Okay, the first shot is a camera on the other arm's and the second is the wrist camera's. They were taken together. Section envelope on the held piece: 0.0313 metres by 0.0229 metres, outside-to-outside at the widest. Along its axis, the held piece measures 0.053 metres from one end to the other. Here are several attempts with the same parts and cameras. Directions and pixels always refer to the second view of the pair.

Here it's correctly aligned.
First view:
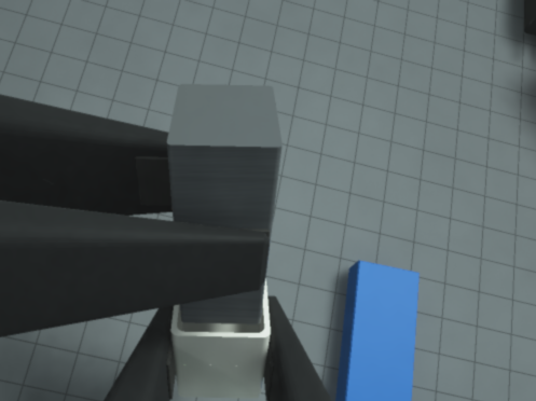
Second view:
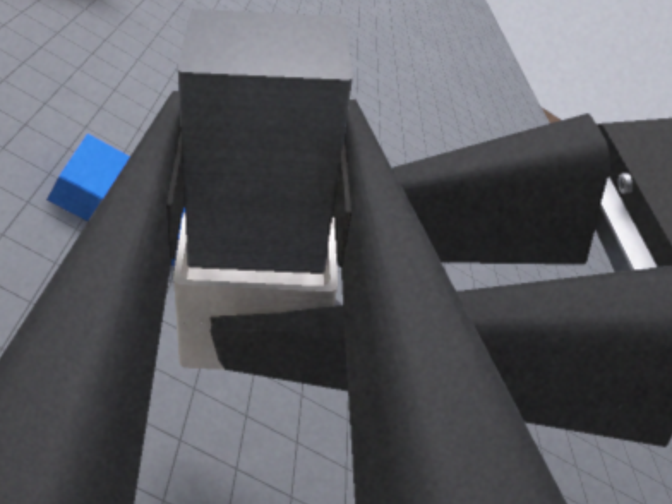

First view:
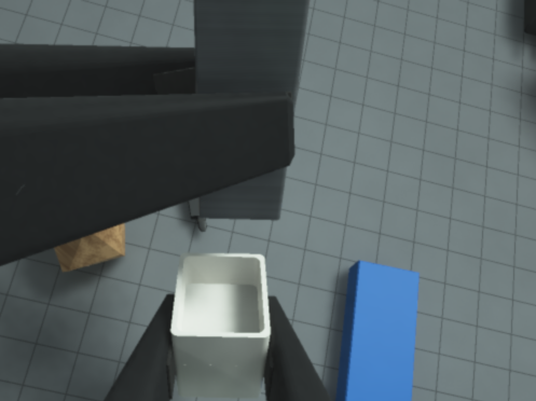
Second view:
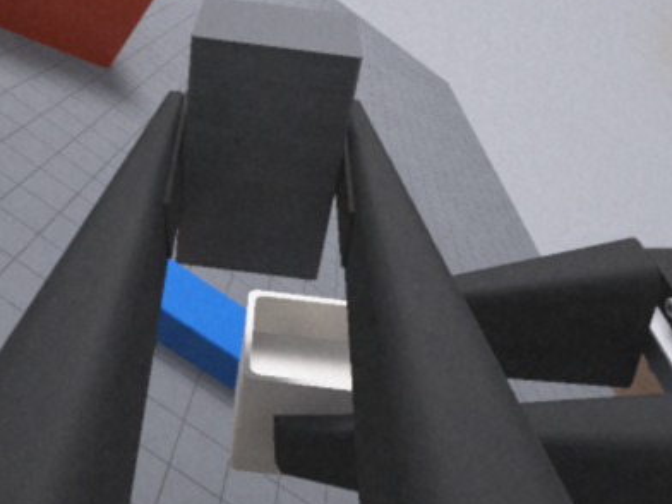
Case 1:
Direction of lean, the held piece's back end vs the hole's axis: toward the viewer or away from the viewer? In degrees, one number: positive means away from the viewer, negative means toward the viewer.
0
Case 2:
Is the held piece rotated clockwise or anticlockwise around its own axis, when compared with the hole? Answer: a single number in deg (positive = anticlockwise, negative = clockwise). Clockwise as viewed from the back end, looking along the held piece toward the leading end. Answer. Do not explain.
0

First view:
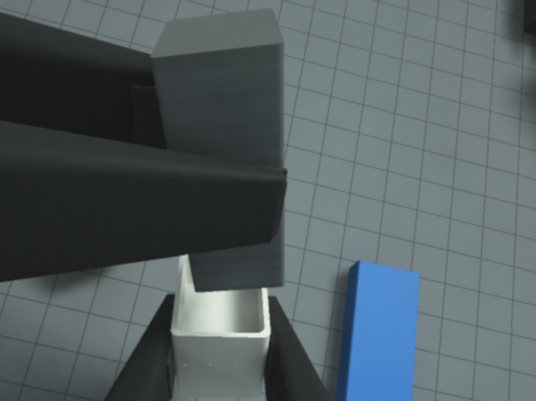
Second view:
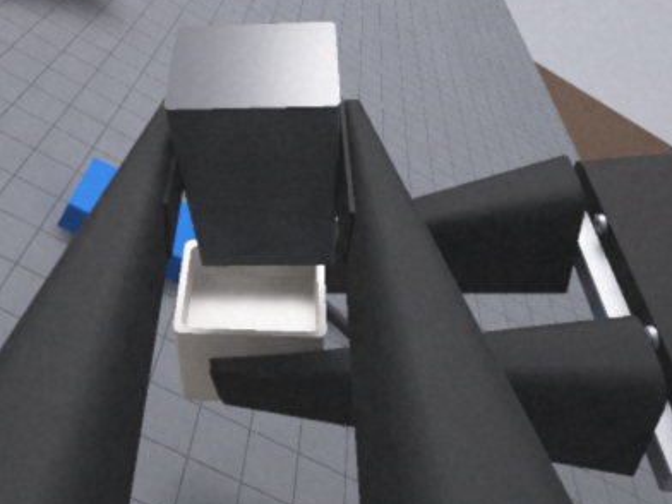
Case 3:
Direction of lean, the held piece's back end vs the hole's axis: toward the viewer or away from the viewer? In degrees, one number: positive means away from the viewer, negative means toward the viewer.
-7
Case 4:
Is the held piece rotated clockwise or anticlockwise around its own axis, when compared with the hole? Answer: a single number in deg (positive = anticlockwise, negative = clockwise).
0

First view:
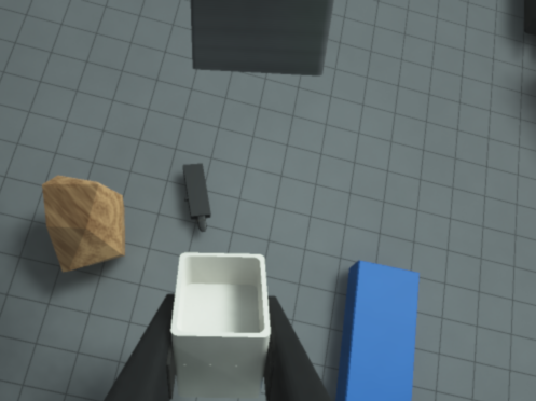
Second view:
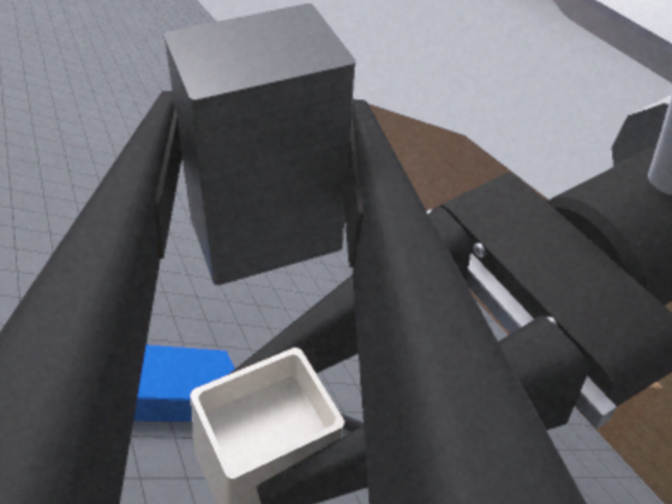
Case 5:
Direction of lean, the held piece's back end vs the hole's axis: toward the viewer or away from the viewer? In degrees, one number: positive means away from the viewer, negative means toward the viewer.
-2
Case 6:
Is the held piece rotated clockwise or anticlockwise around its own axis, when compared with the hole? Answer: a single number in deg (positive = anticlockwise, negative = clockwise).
-8

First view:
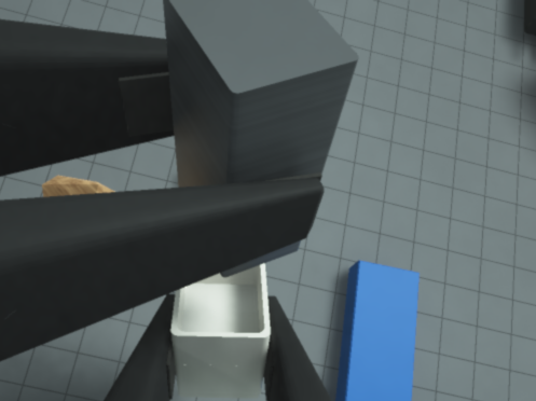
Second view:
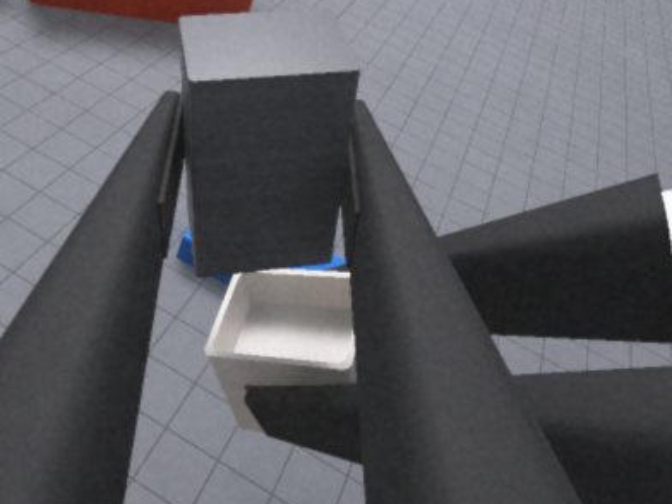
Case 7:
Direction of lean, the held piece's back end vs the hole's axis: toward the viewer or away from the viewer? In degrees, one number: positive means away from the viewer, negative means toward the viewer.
-7
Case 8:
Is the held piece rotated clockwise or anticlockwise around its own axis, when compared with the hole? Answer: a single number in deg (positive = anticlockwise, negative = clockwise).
26
